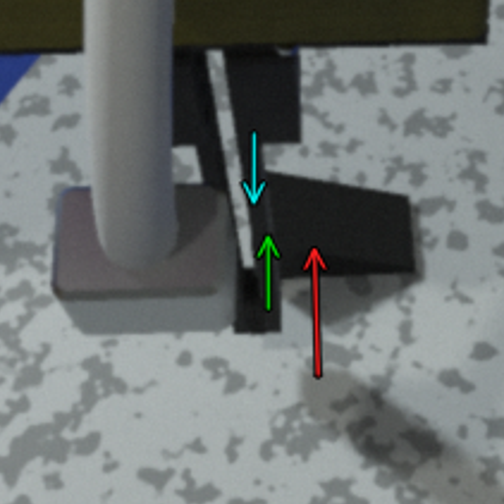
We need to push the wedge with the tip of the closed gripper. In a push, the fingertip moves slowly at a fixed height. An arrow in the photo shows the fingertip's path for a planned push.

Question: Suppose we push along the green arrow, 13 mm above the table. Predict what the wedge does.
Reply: It slides, and turns clockwise by about 20° (seen from above).
